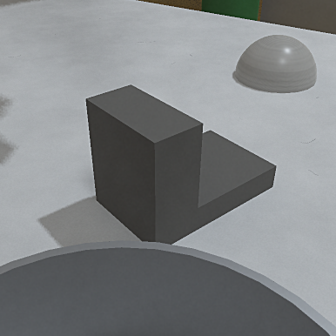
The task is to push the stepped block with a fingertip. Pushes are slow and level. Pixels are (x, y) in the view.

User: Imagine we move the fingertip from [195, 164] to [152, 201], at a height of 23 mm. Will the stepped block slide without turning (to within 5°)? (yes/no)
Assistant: no
